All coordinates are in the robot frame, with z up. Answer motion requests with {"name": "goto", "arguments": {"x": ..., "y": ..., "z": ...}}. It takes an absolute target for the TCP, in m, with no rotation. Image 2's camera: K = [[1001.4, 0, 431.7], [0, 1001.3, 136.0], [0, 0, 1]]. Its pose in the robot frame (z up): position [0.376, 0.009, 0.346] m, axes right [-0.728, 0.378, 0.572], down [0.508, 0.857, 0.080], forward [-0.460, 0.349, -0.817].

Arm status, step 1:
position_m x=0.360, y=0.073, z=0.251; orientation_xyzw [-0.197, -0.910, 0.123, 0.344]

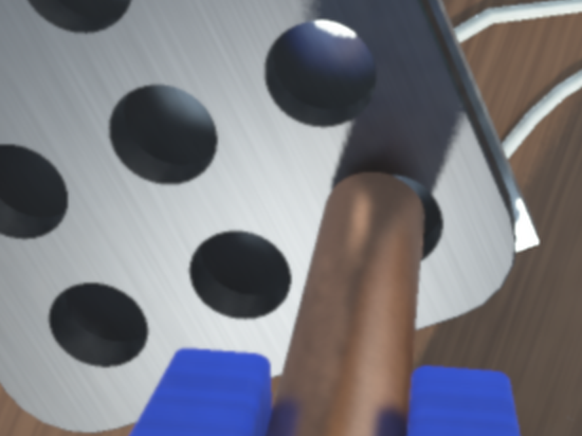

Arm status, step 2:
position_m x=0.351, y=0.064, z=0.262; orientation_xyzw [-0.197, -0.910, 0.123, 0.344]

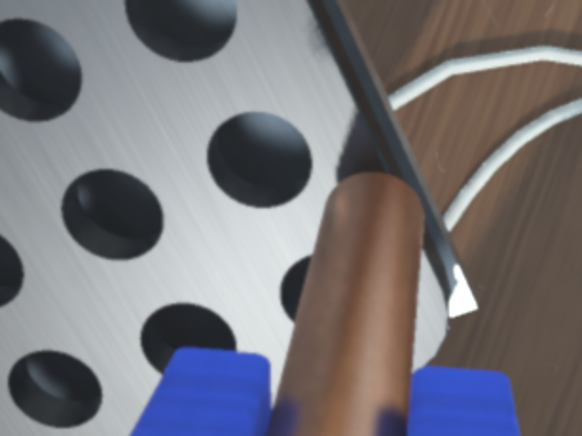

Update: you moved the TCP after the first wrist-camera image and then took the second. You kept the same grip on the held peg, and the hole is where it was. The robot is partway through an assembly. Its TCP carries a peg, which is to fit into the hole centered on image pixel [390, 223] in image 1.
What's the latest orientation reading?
[-0.197, -0.910, 0.123, 0.344]
